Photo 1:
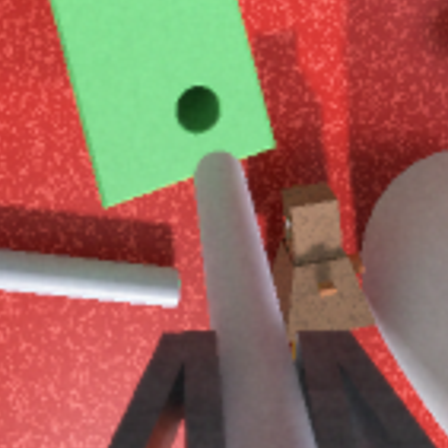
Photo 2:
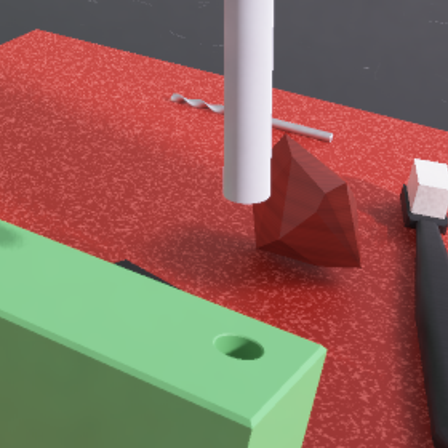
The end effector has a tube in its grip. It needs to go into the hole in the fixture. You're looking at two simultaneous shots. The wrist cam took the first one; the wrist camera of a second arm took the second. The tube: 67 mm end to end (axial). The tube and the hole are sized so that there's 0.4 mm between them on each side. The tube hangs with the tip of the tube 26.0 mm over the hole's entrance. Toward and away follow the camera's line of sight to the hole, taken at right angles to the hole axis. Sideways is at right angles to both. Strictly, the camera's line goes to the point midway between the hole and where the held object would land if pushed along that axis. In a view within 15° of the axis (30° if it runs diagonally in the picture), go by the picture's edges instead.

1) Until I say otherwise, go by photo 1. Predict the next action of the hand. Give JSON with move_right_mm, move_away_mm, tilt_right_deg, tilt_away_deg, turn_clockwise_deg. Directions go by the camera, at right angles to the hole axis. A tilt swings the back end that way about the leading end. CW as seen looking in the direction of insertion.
{"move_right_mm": 1.1, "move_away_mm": 3.6, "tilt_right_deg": 5, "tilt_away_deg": 10, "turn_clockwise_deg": 0}
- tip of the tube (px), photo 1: (219, 178)
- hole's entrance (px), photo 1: (198, 109)
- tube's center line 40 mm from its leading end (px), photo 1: (258, 387)
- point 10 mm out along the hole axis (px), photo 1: (211, 139)
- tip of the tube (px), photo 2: (246, 194)
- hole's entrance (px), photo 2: (238, 346)
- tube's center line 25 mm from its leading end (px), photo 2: (248, 34)
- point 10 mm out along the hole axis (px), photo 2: (251, 291)
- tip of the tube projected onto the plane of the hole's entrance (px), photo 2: (214, 342)
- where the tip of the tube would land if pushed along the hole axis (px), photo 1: (183, 92)
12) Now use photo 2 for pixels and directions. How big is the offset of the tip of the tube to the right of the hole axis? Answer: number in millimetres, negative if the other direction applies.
-3.8
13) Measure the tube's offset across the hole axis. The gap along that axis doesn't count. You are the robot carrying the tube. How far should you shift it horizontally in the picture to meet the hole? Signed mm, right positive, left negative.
+3.8 mm
